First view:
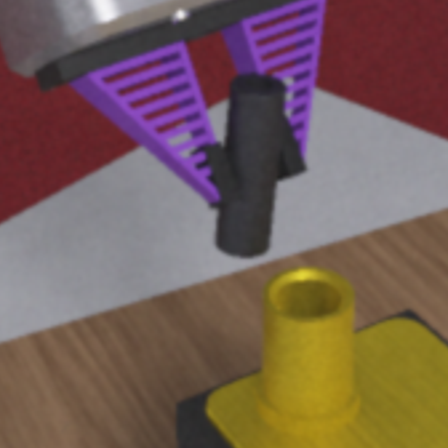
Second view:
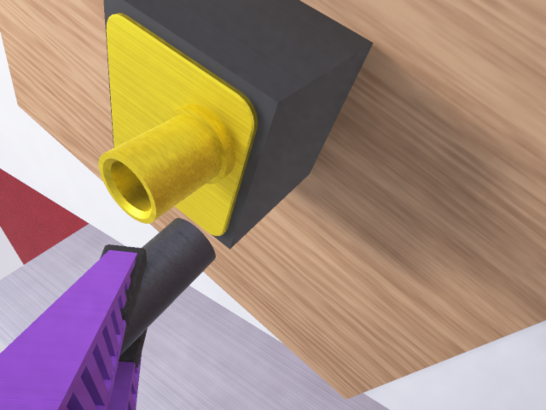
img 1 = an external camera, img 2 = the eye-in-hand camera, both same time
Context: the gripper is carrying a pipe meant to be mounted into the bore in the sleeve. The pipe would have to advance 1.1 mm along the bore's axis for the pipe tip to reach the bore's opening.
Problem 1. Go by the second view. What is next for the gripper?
Tilt the pipe's rear end 4 degrees toward the top of the picture and 6 degrees toward the viewer, pivoting on its tip. Move the pipe 22 mm toward the top of the picture and 16 mm away from the viewer. Then push it straight in.
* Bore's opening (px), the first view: (308, 293)
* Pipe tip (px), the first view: (242, 243)
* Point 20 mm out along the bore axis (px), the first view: (308, 226)
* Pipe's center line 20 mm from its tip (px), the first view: (249, 176)
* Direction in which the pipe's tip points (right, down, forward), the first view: [-0.10, 0.96, 0.28]
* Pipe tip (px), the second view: (194, 240)
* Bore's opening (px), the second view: (126, 189)
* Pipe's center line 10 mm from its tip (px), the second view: (166, 266)
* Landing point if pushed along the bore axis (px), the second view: (196, 237)
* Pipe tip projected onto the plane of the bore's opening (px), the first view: (242, 247)
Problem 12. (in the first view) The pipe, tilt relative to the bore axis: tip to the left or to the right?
Left
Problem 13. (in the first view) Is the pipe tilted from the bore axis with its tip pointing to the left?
Yes
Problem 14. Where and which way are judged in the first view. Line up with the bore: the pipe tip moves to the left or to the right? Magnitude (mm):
17 mm right
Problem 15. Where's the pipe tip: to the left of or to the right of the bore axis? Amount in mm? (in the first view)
17 mm left
